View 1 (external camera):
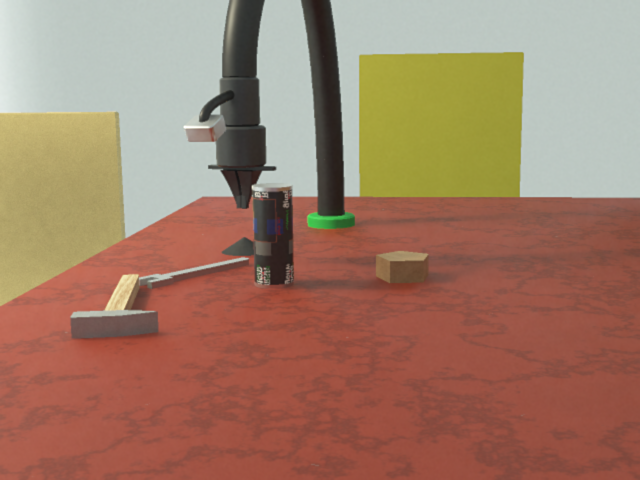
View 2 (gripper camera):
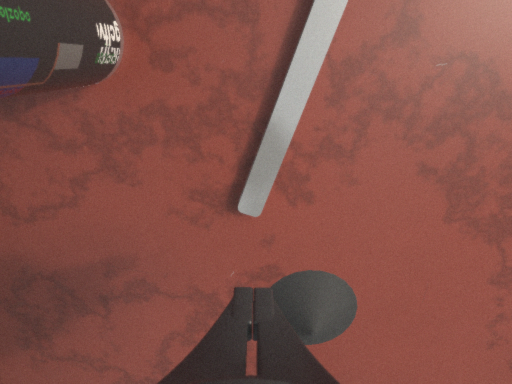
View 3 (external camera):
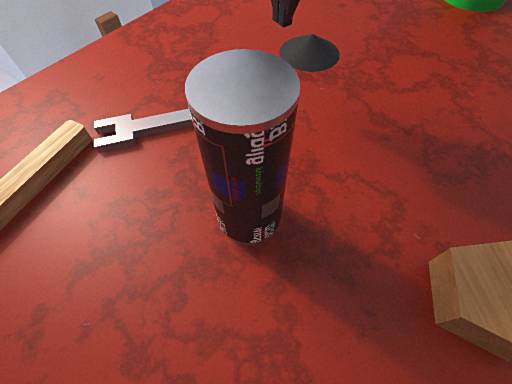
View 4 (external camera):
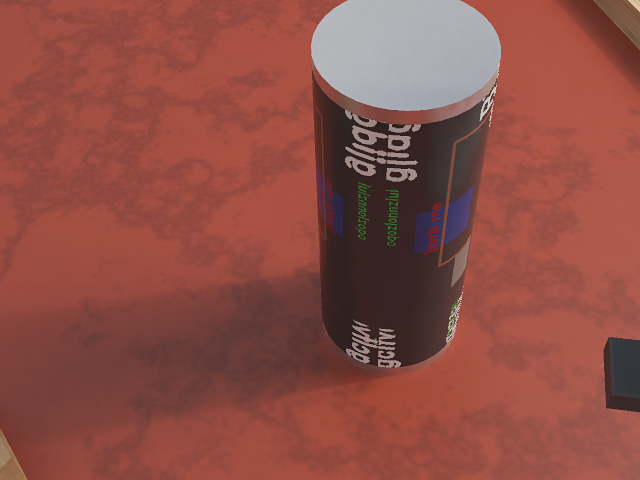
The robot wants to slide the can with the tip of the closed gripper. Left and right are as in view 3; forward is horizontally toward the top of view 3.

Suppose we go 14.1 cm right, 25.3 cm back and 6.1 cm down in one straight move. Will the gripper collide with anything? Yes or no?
Yes
